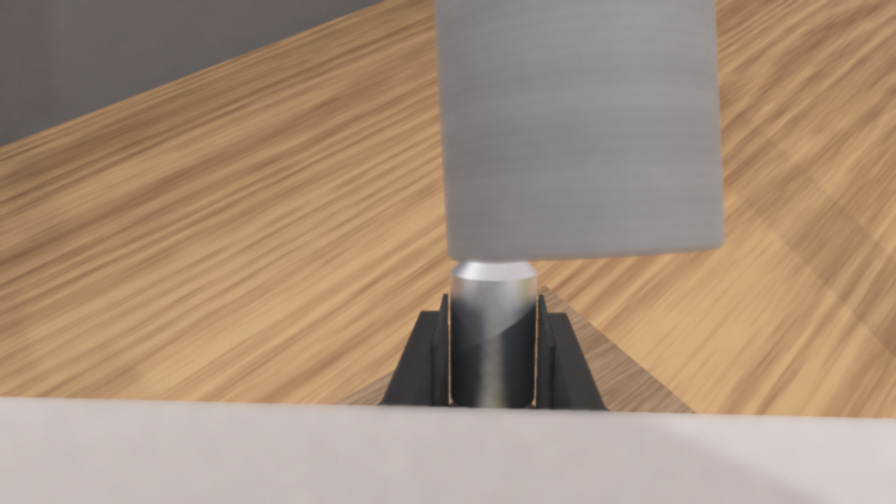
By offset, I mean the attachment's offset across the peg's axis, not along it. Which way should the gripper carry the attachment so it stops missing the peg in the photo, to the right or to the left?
It should carry it to the left.
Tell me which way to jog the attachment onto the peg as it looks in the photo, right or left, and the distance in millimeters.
Left, 7.9 millimeters
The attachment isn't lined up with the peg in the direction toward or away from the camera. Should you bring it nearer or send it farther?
Farther
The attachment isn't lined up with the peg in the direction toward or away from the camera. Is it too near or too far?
Too near
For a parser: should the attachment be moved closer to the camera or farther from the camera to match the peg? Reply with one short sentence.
It should be moved farther from the camera.
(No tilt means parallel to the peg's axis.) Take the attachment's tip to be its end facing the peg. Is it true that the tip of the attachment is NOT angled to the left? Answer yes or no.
yes
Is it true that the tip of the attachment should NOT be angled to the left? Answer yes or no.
no
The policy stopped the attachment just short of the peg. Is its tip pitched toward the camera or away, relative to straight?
Its tip is pitched toward the camera.
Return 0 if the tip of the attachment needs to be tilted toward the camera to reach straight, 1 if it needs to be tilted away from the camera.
1
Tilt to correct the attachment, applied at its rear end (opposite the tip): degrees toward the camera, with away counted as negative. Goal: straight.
9°
